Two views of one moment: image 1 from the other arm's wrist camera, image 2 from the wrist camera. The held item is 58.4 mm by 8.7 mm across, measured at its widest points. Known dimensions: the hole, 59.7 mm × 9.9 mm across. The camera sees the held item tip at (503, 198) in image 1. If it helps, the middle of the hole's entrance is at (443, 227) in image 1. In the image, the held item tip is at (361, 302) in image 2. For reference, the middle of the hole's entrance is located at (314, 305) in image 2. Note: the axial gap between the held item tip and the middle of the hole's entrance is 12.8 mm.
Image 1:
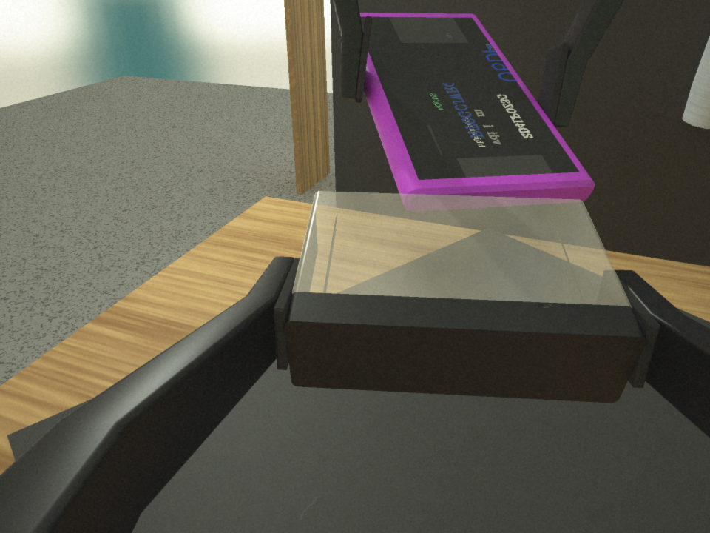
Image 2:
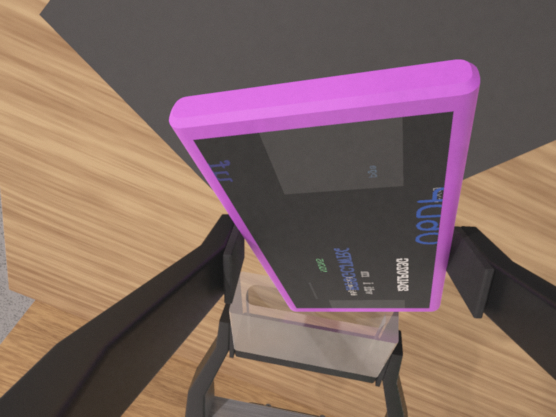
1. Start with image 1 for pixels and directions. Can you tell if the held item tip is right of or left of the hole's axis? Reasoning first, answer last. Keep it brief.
Tip at (503, 198), hole at (443, 227)
Gap along the axis ≈ 12.8 mm
Pushed straight in, it lands at (510, 224)
Its miss has a component of 65.6 px right
Scale that way ≈ 3.78 px/mm
Offset = 65.6 / 3.78 = 17.4 mm
Final answer: right
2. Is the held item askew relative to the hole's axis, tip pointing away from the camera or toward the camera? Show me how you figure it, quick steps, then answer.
Tip at (503, 198)
50 mm back along its center line: (452, 102)
If it were straight, that would be at (483, 123)
The difference has a component of 29.7 px toward the camera
At about 2.65 px/mm, that's 29.7 / 2.65 = 11.2 mm
Its rear end leans asin(11.2 / 50) = 13° that way, so its tip points away from the camera
Final answer: away
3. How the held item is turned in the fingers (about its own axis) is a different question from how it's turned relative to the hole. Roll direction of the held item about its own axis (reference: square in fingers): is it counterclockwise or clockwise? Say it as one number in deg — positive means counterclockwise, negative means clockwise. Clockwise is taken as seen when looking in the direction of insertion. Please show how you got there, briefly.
Across its tip, its midline runs from (410, 204) to (590, 193)
Square in the fingers, that would run from (411, 202) to (589, 195)
So it's rolled about 1° clockwise
Final answer: -1
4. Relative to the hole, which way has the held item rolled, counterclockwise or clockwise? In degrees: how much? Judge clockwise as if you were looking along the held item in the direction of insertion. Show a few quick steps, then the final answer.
Across its tip, its midline runs from (410, 204) to (590, 193)
Matched to the hole, that would run from (409, 210) to (592, 187)
So it's rolled about 5° counterclockwise
Final answer: 5° counterclockwise
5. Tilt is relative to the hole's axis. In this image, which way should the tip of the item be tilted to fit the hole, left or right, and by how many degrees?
Left, 11 degrees
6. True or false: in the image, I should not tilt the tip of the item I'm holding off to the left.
False
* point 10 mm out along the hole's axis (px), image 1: (441, 207)
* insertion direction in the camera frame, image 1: [-0.07, 0.64, -0.77]
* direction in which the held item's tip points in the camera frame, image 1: [0.18, 0.74, -0.64]
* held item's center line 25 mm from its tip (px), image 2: (355, 276)
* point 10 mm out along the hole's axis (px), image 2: (317, 294)
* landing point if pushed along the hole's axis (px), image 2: (356, 316)
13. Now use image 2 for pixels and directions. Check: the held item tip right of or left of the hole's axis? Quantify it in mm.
17.6 mm right
